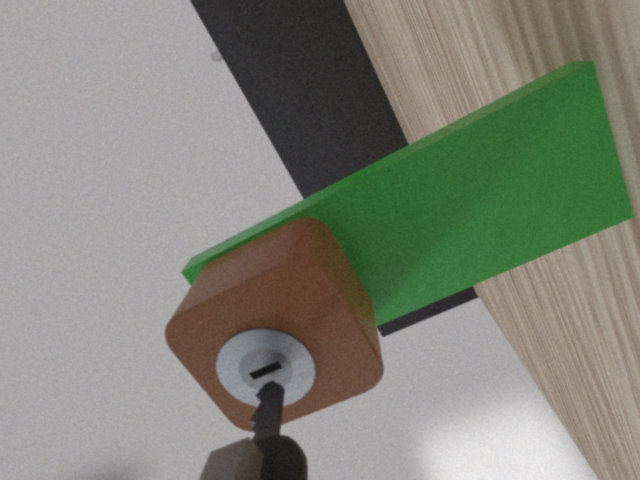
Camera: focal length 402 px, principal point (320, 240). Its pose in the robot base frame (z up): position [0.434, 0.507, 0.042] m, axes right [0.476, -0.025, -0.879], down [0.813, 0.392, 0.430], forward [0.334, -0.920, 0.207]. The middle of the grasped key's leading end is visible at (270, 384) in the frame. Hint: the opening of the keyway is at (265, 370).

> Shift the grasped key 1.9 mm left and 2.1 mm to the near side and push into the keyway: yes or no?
Yes. It's already straight, so go ahead.
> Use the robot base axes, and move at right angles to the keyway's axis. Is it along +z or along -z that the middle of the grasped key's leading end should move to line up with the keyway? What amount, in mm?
+z, 0.1 mm
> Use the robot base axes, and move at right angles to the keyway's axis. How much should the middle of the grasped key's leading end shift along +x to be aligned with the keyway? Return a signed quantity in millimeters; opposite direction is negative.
-2.9
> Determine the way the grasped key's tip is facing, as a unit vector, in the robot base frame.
[-0.04, -1.00, 0.00]
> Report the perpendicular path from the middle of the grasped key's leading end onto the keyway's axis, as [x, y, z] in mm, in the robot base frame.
[-2.9, 0.0, 0.1]
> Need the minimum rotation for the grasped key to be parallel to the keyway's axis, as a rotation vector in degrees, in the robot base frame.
[0, 0, 2]
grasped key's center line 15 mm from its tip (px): (262, 433)
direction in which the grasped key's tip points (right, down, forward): [0.01, -0.42, 0.91]
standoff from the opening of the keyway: 2.3 mm
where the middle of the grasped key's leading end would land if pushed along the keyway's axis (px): (271, 378)
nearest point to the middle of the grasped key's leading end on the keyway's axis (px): (264, 376)
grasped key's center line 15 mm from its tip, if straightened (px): (261, 432)
